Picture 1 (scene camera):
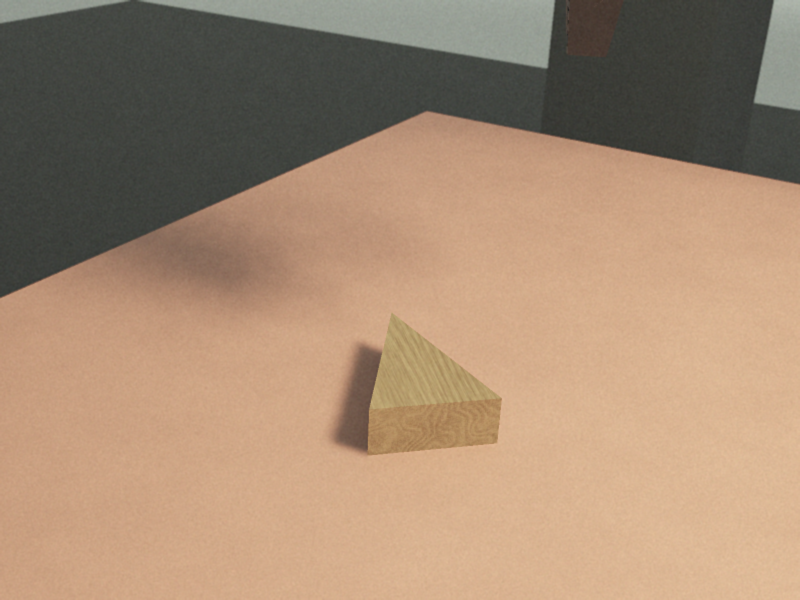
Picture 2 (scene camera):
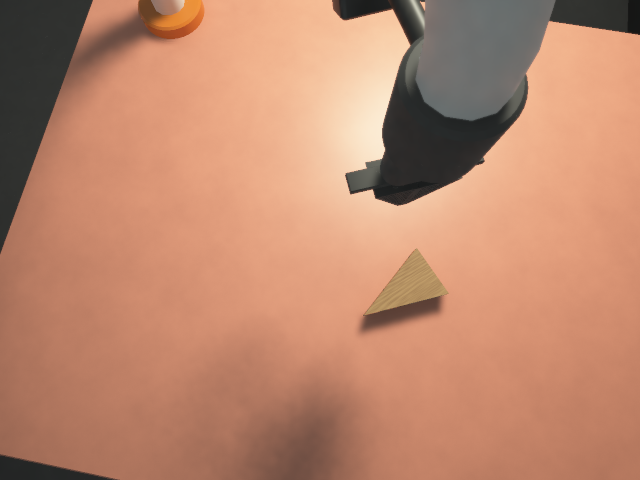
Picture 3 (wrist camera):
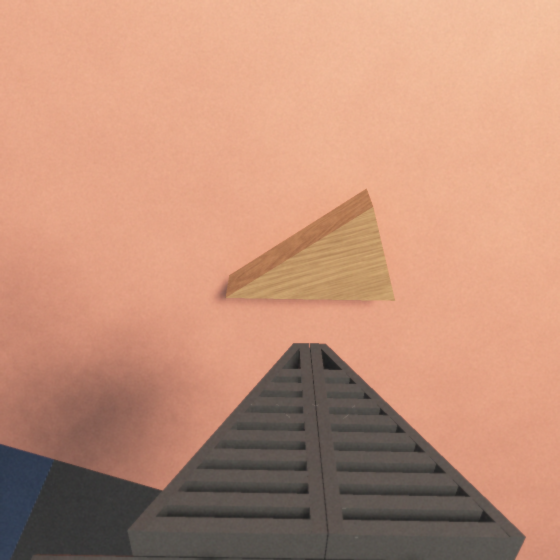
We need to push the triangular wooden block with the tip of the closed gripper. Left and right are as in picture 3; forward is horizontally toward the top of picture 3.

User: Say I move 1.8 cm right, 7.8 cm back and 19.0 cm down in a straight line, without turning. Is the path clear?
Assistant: No
